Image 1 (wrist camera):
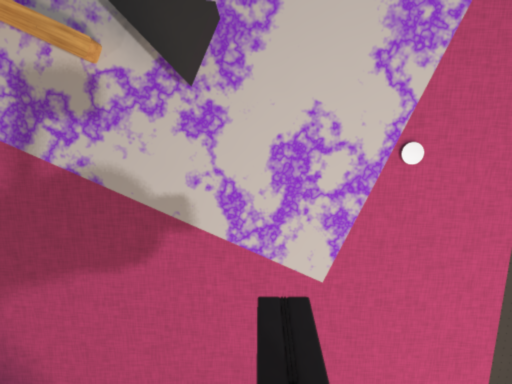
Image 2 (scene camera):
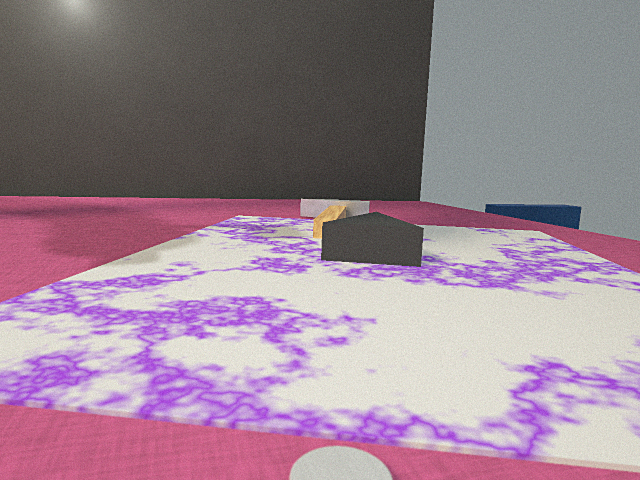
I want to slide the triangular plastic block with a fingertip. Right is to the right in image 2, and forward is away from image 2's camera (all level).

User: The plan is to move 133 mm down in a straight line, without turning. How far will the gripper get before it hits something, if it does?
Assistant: All the way
